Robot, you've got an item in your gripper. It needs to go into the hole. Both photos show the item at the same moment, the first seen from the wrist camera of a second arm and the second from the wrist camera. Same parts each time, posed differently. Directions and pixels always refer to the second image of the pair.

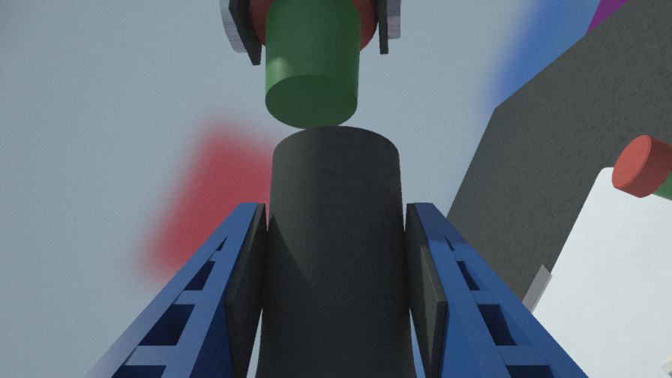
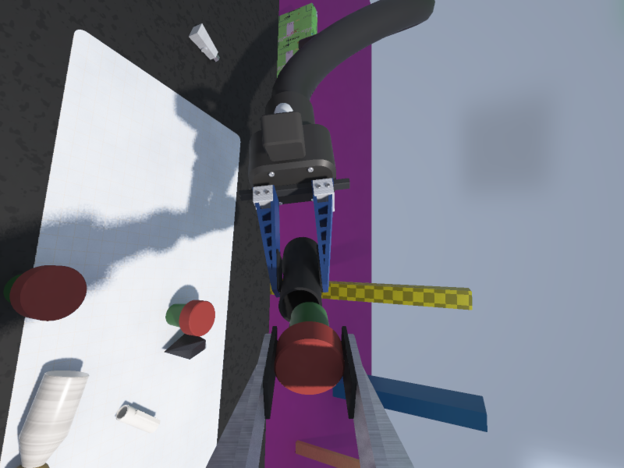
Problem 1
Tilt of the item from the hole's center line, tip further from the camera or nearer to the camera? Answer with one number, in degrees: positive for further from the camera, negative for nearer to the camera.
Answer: 0
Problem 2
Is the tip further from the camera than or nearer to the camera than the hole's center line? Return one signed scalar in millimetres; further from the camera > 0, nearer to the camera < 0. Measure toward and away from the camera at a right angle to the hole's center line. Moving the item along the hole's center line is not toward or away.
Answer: -2.1
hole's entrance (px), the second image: (300, 306)
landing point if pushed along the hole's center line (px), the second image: (309, 304)
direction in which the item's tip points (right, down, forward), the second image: [-0.01, -0.34, 0.94]

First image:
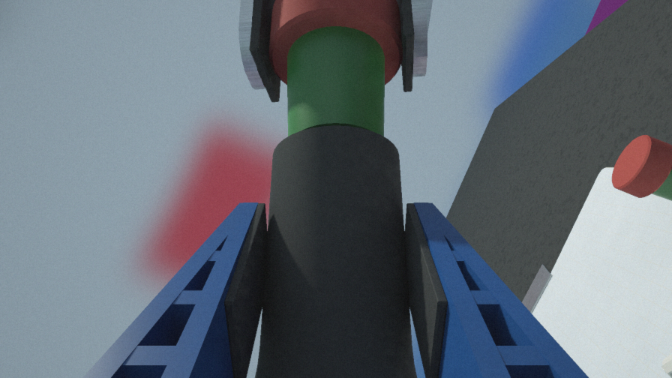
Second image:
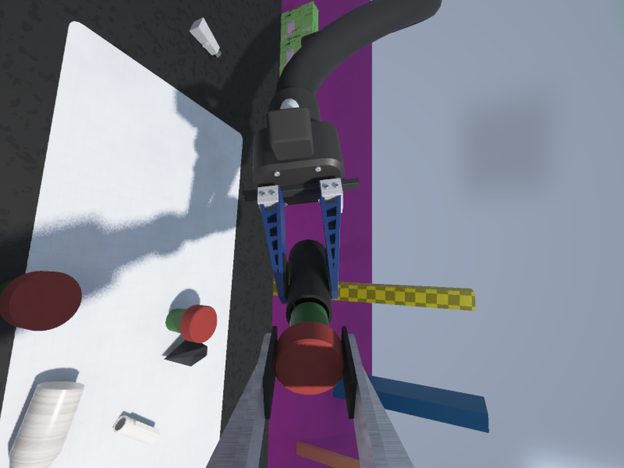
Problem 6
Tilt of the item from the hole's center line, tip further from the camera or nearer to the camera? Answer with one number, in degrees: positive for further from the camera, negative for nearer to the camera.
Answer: 0
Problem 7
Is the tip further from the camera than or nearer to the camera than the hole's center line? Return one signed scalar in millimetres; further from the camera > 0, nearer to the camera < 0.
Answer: 0.0
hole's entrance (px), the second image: (309, 314)
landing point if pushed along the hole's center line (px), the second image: (309, 314)
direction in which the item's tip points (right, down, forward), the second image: [-0.01, -0.34, 0.94]
